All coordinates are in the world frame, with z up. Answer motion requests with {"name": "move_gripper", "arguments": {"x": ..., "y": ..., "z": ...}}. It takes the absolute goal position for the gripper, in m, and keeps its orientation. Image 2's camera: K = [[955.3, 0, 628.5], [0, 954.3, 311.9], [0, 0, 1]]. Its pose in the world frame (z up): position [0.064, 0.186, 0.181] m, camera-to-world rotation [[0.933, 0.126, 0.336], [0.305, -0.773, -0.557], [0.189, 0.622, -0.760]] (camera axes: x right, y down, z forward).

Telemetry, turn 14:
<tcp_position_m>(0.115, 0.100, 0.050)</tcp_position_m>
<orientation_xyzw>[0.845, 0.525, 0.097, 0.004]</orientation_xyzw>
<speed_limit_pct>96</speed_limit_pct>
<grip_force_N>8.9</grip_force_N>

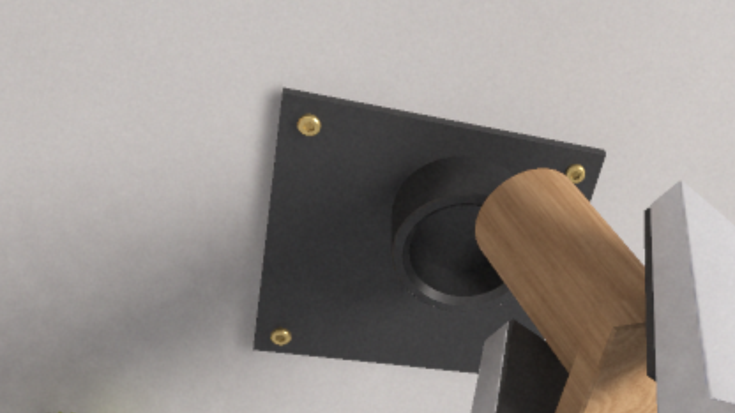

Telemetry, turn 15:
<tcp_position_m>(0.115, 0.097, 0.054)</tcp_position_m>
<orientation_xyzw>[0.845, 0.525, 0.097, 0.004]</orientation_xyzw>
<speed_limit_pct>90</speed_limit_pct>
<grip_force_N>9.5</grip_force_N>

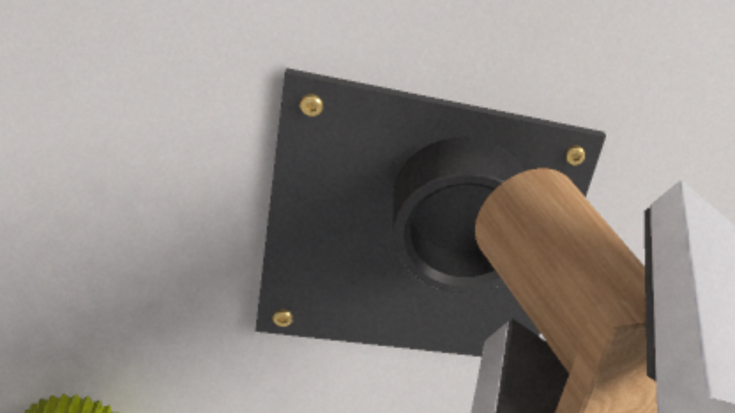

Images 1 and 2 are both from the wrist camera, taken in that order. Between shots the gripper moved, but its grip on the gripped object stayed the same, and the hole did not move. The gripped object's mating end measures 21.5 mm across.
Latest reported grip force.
9.5 N
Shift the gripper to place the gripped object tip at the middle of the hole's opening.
{"name": "move_gripper", "arguments": {"x": 0.108, "y": 0.084, "z": 0.046}}
